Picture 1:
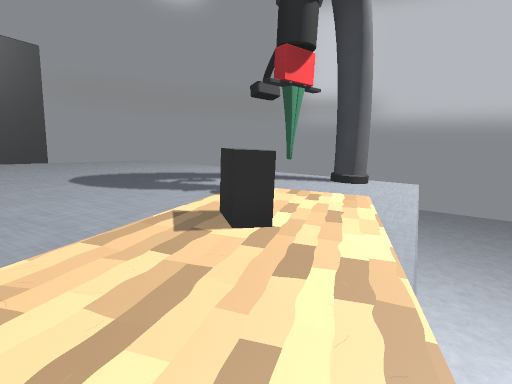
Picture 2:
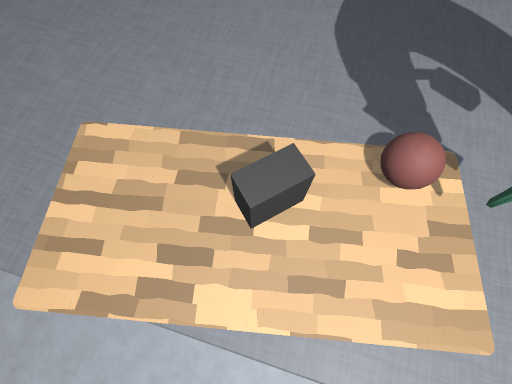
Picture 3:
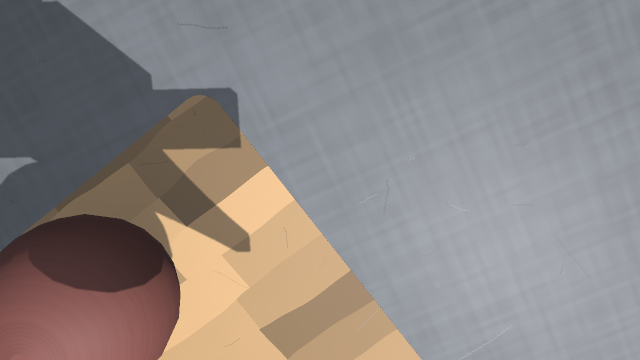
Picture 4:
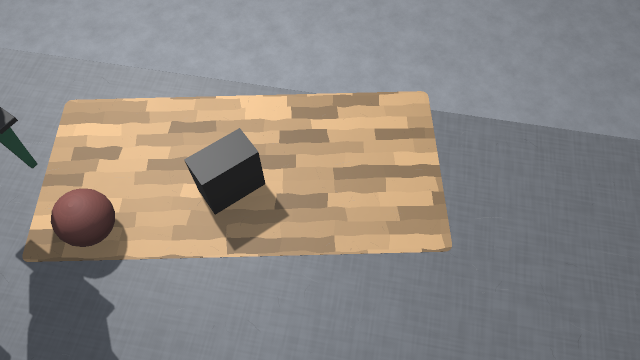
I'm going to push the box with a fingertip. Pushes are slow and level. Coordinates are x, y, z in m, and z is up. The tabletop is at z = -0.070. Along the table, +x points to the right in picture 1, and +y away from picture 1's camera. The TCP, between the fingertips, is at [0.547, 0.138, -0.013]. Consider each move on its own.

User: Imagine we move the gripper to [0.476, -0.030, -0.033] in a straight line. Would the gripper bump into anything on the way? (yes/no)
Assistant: yes

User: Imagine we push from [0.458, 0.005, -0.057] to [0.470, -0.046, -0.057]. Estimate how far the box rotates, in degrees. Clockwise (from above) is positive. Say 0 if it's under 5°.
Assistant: 0

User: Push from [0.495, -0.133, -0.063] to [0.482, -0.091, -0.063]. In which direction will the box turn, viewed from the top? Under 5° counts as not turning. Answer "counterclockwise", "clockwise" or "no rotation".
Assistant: no rotation

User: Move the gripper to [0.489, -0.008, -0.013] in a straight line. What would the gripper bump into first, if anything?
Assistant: Nothing

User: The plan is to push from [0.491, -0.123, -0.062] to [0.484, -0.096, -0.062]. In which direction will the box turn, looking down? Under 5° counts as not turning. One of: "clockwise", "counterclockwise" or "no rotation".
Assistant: no rotation

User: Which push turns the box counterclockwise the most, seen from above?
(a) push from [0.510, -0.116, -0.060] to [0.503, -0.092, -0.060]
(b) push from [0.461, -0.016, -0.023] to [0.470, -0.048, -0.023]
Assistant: (a)

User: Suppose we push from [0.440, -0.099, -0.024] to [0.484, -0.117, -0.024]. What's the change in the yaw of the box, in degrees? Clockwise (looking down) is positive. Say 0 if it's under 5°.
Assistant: -18

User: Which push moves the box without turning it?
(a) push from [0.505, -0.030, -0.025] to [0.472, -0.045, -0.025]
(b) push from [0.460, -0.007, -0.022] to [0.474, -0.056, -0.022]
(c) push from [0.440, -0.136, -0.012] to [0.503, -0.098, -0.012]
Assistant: (b)

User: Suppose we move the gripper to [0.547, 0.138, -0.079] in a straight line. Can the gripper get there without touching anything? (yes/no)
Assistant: no

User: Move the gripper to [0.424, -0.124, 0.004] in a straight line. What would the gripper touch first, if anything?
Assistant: The box
